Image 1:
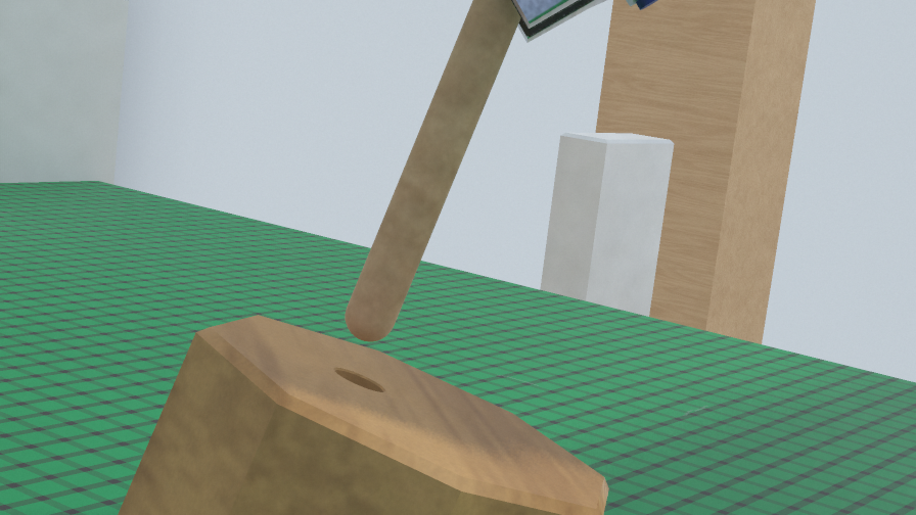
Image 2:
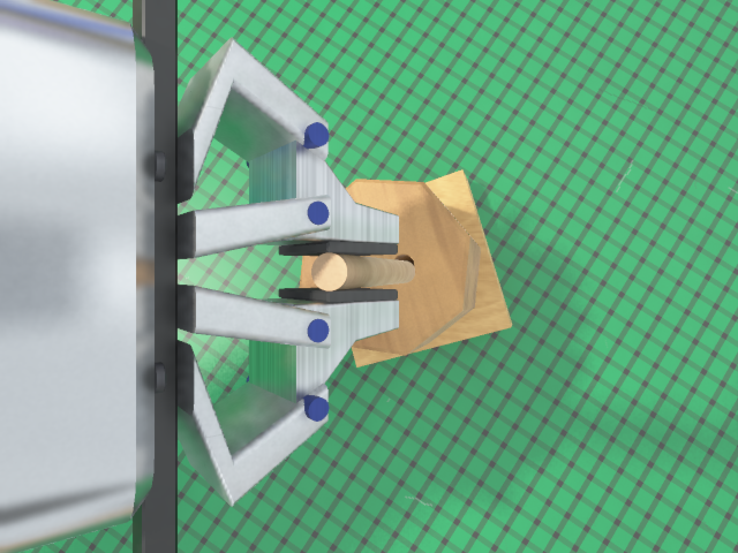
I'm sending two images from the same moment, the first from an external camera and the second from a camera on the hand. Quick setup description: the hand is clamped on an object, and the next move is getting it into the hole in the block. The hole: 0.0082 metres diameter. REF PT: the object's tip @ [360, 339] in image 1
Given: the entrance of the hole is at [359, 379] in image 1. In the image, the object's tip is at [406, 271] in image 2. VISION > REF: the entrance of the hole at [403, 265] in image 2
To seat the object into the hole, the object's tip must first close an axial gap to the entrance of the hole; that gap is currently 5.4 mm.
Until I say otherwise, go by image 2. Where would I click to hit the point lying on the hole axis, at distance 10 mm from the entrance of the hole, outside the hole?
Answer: [396, 264]

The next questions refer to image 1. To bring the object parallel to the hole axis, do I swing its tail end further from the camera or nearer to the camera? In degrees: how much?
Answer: 3° nearer

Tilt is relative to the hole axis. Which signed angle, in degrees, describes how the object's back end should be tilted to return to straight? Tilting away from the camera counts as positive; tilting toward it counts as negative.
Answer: -3°

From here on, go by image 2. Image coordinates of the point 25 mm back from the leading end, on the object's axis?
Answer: [390, 271]

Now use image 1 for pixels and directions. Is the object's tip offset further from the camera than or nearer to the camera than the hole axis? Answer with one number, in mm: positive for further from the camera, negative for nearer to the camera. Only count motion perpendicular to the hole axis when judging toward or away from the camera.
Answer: 2.7

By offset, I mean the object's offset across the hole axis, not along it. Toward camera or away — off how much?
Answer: 2.7 mm away from the camera.

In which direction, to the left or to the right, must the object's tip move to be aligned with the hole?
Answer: right

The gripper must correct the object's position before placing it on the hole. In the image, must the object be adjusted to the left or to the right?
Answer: To the right

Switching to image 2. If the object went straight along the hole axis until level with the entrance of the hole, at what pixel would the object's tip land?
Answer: [409, 272]

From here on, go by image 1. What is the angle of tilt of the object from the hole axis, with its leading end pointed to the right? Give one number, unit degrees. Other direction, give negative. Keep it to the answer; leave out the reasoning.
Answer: 1

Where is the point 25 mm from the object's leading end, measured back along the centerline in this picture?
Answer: [421, 191]

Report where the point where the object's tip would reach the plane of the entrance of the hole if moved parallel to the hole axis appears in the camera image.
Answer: [347, 370]

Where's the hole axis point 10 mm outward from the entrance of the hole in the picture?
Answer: [385, 321]

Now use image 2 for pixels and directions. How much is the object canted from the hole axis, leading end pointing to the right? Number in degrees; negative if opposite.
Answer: -1
